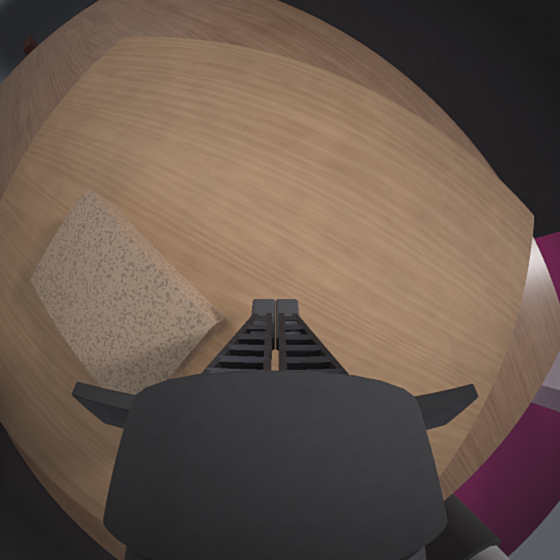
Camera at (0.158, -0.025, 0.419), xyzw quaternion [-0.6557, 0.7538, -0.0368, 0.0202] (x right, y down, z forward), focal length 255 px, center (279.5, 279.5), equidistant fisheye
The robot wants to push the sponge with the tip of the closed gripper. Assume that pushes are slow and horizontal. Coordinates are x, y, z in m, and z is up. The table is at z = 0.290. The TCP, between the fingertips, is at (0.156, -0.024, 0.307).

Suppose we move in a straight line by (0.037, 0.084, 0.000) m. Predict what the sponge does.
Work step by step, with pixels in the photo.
The push goes from (275, 305) to (108, 254).
In the photo, it goes mostly left.
The center of mass is at (113, 299).
The push's line passes above the center of mass.
Pushing left, above the center of mass, turns it counterclockwise.
Answer: It slides, and turns counterclockwise by about 15° (seen from above).

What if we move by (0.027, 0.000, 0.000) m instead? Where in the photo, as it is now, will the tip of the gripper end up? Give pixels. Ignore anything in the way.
(267, 245)

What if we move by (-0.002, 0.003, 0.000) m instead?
(268, 312)
